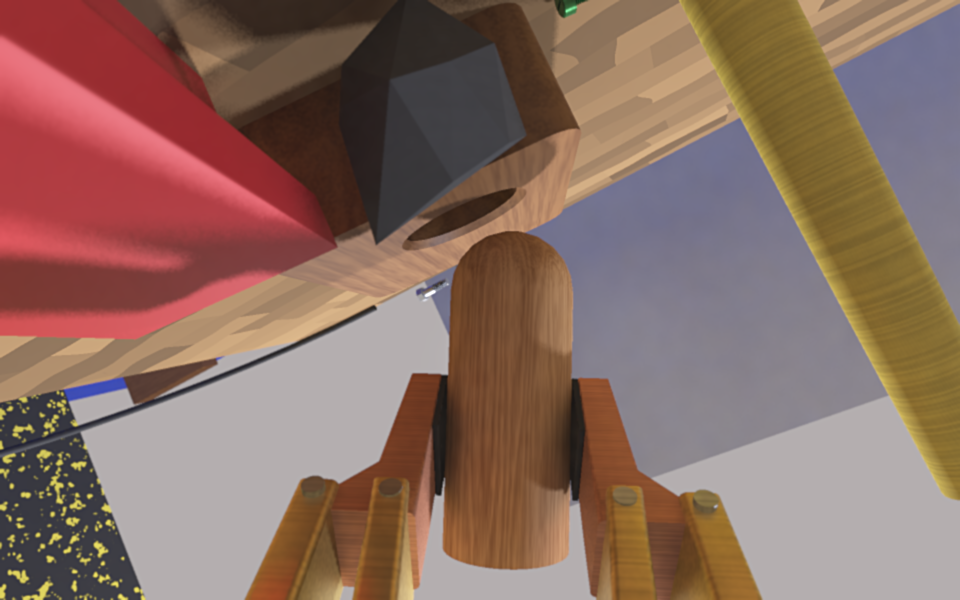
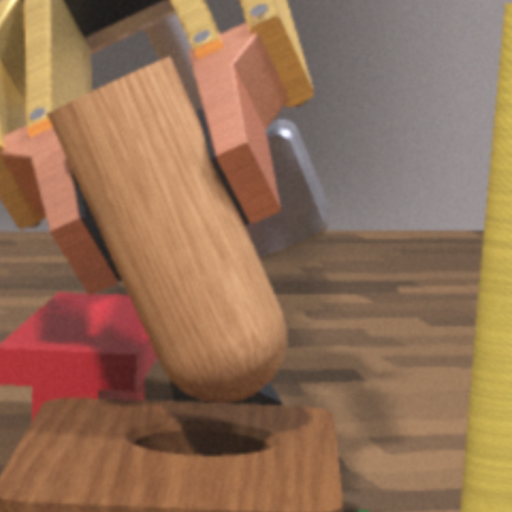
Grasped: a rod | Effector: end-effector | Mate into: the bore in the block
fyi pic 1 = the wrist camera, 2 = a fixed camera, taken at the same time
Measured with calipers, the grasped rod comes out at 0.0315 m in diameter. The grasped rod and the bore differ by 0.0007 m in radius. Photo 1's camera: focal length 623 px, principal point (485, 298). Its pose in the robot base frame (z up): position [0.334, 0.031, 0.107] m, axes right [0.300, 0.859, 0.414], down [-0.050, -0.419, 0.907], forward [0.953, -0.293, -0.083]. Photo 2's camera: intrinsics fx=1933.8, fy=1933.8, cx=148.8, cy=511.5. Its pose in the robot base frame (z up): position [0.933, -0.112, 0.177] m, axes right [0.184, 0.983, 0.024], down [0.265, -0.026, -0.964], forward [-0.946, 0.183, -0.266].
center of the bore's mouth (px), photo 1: (464, 220)
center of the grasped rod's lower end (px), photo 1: (512, 233)
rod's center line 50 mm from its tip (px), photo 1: (508, 427)
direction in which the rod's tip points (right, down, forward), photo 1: [0.03, -1.00, 0.08]
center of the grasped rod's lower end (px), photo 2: (246, 395)
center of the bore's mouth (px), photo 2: (202, 437)
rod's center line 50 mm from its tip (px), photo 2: (160, 203)
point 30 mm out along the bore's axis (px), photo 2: (206, 312)
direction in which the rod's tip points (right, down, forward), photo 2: [0.41, 0.89, 0.19]
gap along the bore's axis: 0.010 m
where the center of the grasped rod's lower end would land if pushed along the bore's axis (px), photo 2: (245, 434)
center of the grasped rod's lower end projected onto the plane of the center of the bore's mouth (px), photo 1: (497, 200)
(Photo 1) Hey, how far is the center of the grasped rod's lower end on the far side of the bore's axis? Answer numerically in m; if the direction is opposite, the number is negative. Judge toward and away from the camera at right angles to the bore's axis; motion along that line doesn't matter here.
-0.005
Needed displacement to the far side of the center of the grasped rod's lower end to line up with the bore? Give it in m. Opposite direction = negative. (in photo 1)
+0.005
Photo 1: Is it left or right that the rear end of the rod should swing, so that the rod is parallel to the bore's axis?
right
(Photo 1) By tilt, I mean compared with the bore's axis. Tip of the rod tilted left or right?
Right
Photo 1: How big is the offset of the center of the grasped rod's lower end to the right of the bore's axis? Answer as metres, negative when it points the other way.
+0.010
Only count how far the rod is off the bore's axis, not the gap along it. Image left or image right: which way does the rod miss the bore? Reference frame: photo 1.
Image right
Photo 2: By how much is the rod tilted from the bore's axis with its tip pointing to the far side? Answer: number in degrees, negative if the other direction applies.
-2
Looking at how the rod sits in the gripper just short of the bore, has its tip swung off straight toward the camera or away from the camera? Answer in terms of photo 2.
Its tip has swung 2° toward the camera.
